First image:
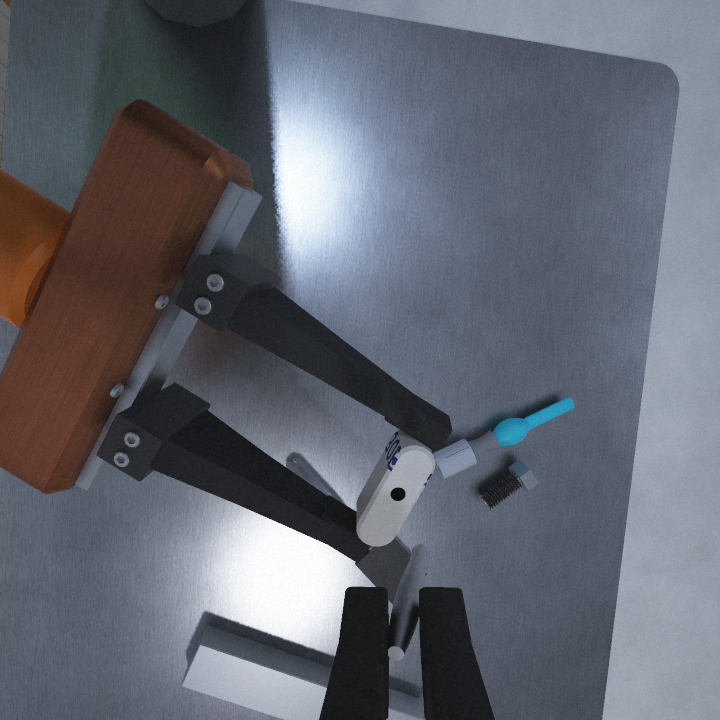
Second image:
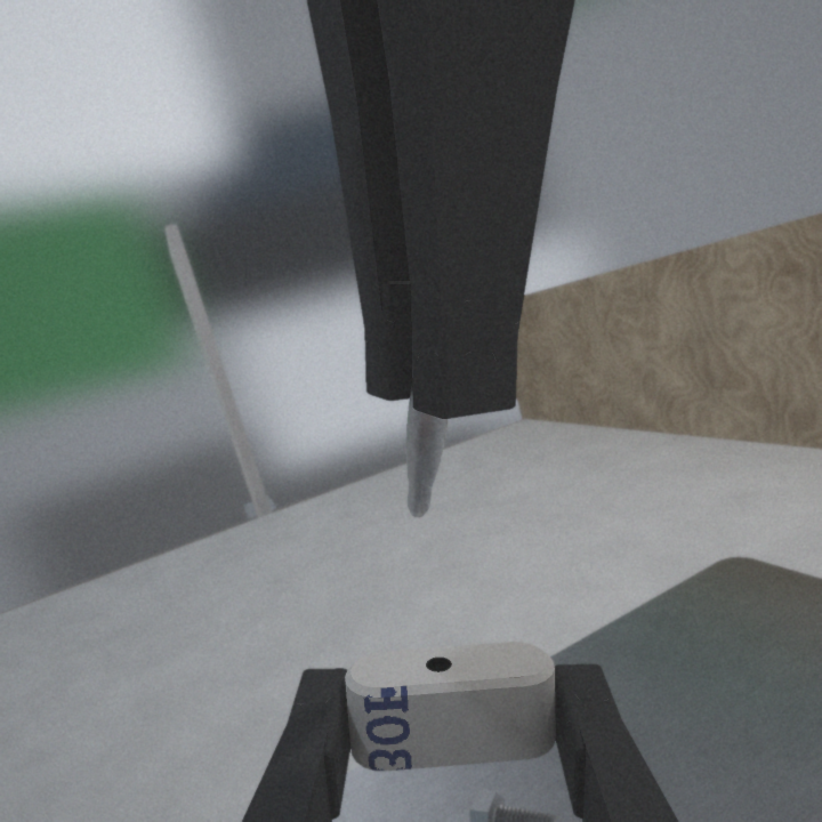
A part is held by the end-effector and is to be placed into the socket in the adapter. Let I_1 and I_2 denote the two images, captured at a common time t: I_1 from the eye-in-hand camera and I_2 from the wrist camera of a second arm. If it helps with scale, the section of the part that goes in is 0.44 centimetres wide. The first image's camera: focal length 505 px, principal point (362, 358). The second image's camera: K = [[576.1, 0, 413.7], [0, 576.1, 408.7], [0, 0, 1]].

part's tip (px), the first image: (421, 547)
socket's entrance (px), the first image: (398, 494)
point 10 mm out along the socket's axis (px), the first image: (400, 511)
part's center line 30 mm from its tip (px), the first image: (400, 632)
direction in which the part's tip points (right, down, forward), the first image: [0.26, -0.27, 0.93]
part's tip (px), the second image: (417, 513)
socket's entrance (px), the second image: (438, 664)
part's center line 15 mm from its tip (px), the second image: (425, 442)
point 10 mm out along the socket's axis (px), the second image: (436, 615)
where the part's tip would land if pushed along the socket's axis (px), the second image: (425, 656)
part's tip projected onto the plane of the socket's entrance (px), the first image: (409, 492)
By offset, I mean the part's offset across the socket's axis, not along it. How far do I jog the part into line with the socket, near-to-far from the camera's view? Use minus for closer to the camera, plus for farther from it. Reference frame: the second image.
-3 mm
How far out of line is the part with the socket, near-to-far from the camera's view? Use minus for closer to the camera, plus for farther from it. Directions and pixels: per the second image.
+3 mm
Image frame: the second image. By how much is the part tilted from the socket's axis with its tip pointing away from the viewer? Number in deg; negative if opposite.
14
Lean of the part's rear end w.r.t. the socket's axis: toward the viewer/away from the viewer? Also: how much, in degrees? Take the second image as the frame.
toward, 14 deg
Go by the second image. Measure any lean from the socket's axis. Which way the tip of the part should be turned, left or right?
It should be turned to the right.
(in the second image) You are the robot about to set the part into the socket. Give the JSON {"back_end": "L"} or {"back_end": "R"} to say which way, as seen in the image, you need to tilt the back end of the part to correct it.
{"back_end": "L"}
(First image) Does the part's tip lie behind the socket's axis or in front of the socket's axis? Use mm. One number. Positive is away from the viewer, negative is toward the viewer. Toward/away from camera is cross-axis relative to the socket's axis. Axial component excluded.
0
